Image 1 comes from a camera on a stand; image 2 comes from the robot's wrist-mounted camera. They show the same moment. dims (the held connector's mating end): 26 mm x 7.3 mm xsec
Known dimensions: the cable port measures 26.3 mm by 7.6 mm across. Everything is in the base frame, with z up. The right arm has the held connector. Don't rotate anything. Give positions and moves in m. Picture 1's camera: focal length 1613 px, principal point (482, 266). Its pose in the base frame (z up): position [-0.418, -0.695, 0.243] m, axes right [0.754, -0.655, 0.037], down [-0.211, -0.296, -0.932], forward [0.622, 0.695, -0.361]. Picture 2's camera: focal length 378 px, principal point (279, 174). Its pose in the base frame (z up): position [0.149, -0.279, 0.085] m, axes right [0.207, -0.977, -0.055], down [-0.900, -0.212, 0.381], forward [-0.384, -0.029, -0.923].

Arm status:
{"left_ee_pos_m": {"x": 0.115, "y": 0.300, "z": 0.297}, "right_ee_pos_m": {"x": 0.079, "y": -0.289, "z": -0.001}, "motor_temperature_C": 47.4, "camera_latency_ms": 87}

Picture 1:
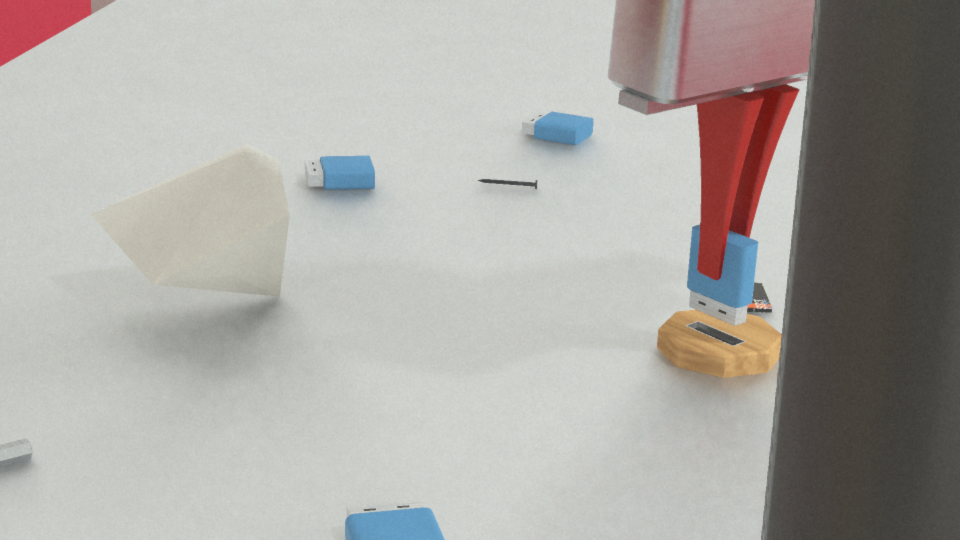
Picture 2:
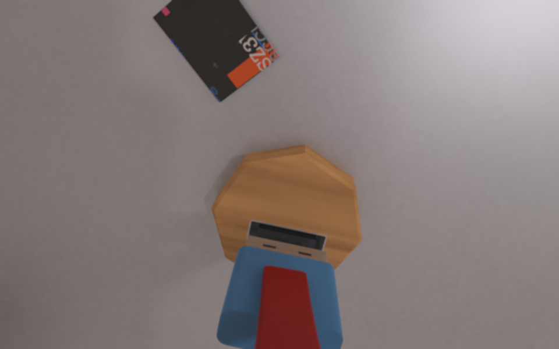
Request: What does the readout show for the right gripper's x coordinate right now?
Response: 0.079
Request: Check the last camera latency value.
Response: 87 ms
